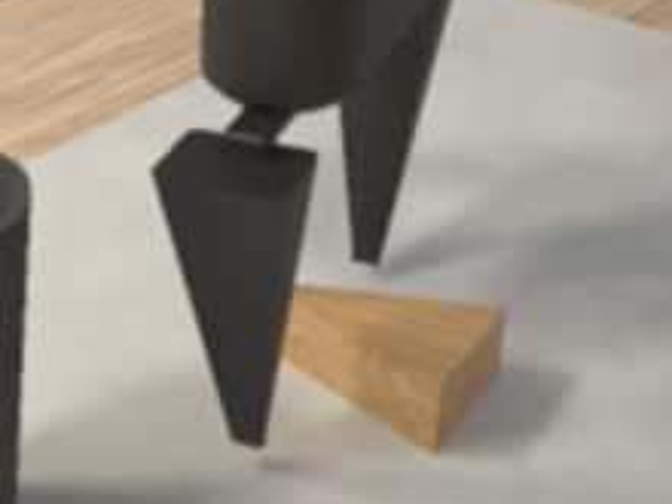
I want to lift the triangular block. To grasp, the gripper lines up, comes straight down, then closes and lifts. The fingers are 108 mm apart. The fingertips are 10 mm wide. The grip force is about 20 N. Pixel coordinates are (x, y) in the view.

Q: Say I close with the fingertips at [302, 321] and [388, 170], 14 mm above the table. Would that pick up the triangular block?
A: No
